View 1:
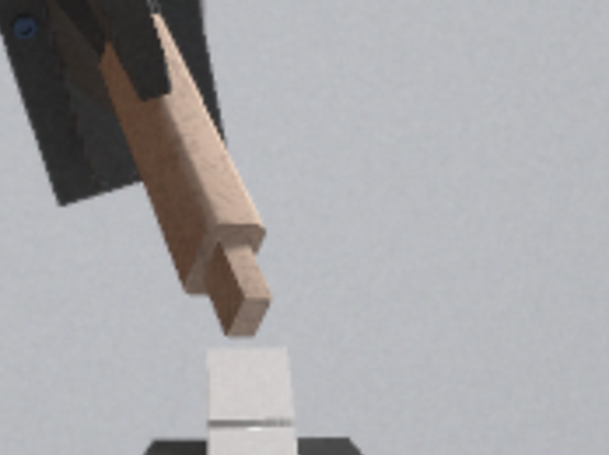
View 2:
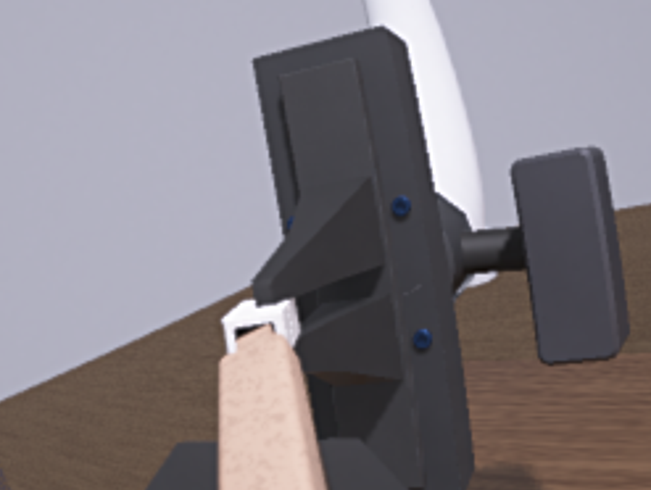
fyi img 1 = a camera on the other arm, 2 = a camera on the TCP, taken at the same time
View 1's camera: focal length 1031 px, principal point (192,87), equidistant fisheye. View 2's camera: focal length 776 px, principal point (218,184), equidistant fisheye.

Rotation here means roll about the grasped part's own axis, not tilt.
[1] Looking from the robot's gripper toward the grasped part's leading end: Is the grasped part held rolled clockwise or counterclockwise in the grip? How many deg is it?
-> counterclockwise, 28°
